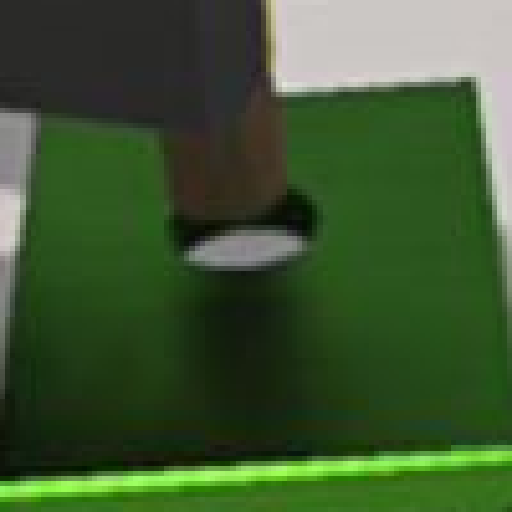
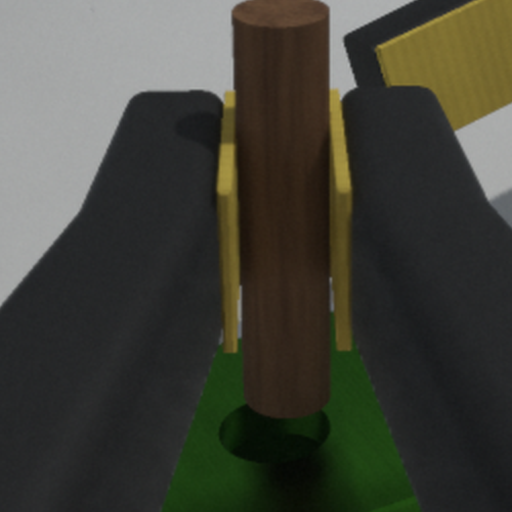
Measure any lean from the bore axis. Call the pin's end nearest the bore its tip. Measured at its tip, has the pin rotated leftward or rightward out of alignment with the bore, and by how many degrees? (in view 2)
Leftward, 3°
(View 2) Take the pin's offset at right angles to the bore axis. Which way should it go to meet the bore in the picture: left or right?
Left
